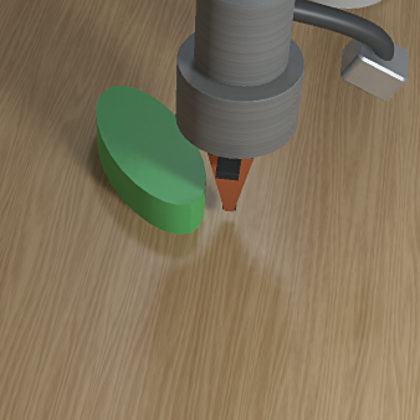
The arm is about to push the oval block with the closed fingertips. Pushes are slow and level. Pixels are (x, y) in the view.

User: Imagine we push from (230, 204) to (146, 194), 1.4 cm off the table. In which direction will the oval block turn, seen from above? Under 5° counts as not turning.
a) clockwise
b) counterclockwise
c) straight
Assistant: a

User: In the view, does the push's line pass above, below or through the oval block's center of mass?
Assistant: Below it

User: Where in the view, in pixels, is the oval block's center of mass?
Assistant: (149, 157)

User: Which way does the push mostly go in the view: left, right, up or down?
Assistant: left
